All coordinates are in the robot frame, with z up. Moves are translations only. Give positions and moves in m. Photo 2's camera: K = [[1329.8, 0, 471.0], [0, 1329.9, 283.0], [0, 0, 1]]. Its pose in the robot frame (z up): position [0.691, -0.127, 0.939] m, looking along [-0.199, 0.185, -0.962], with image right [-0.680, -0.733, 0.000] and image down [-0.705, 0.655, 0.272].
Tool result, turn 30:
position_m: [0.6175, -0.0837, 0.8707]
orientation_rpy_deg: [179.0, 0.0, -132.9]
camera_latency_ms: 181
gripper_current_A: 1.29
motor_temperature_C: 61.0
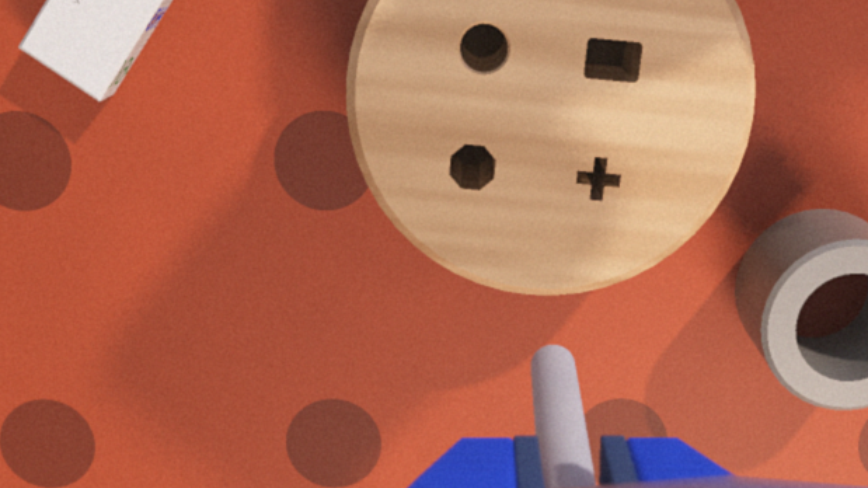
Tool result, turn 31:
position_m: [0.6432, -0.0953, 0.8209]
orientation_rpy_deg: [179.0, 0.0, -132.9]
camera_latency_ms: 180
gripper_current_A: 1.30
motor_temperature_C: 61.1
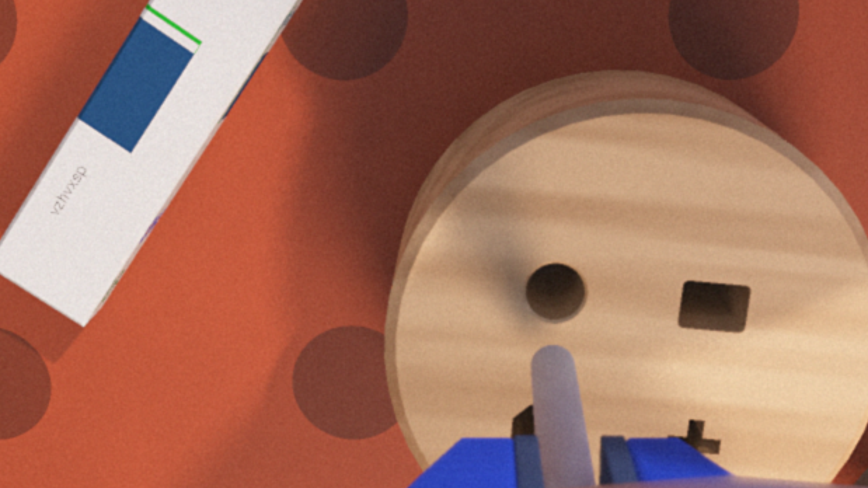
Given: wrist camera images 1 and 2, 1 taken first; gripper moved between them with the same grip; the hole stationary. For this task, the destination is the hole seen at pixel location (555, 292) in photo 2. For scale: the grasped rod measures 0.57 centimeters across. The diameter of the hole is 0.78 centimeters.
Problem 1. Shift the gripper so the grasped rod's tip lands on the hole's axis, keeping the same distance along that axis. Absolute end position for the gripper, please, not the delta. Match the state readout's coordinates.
[0.6486, -0.1011, 0.8209]
